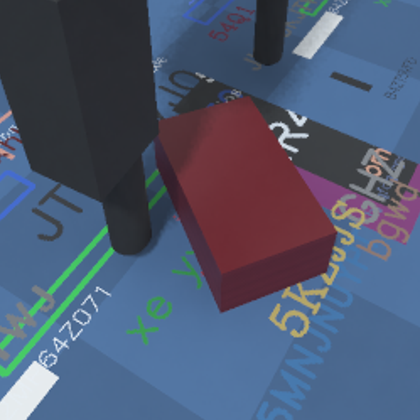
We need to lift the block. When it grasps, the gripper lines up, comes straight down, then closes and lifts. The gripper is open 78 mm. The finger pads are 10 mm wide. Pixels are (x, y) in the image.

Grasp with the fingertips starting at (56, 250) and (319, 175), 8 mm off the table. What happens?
It's held firmly, and lifts cleanly.
